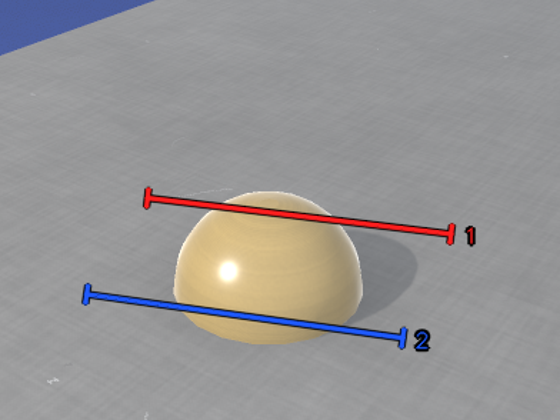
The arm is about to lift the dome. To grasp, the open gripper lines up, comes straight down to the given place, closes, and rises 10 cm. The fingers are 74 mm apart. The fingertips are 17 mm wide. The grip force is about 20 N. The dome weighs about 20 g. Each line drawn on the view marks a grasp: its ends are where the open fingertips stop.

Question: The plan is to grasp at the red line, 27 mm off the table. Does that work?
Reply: No.
